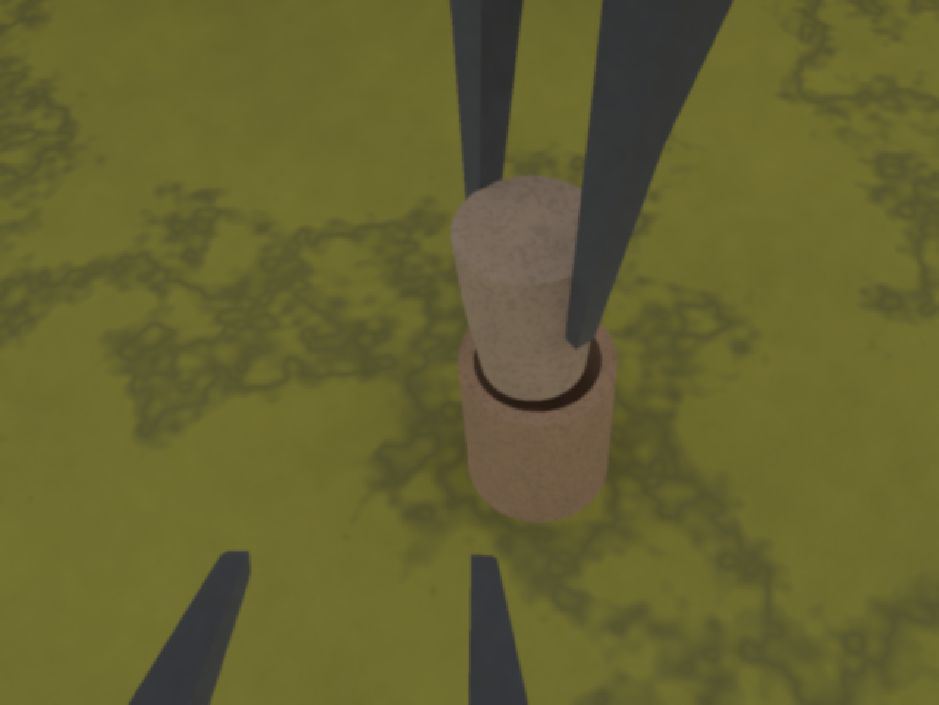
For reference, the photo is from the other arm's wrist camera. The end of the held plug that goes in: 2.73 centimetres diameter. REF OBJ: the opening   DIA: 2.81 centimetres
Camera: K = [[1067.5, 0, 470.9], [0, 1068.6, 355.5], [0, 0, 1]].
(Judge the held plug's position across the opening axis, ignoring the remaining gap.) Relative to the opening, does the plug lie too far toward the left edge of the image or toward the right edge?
It lies too far toward the left edge.
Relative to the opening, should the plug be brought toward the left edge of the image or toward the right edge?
It should be brought toward the right edge.
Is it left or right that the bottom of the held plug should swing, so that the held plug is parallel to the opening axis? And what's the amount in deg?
1 deg left
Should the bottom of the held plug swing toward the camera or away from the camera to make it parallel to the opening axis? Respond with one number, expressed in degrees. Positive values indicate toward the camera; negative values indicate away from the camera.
-1
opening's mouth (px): [537, 358]
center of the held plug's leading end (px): [533, 357]
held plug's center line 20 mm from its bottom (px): [530, 296]
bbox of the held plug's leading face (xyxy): [481, 317, 585, 400]
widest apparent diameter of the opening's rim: 128 px
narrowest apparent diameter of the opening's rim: 102 px
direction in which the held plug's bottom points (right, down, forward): [0.08, 0.62, 0.78]
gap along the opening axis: 0.21 cm
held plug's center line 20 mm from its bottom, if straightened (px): [532, 298]
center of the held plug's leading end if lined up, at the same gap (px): [537, 353]
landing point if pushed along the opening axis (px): [533, 363]
